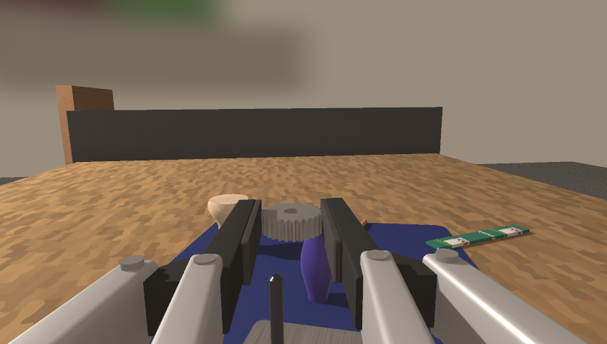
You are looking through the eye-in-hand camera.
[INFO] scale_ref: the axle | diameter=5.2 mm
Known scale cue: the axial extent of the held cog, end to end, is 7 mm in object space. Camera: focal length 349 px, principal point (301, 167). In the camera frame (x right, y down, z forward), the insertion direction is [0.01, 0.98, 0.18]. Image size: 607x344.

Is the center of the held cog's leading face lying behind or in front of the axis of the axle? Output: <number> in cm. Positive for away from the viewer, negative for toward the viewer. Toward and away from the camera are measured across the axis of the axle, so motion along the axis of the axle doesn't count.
+0.06
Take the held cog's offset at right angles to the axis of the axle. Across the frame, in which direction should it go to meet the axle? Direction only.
left
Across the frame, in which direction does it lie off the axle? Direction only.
right
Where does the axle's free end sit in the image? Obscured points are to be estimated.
(275, 275)
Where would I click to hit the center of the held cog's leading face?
(292, 230)
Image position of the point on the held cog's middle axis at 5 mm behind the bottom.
(292, 217)
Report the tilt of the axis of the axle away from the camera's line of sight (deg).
63
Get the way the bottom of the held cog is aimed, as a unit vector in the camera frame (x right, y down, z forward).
[0.01, 0.98, 0.18]
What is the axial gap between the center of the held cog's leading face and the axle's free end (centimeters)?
1.78
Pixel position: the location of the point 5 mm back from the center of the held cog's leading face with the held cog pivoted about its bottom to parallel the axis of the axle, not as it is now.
(292, 217)
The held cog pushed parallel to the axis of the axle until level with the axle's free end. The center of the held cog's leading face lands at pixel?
(293, 274)
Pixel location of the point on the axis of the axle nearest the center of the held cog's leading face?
(274, 231)
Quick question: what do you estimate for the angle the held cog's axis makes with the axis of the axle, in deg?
0
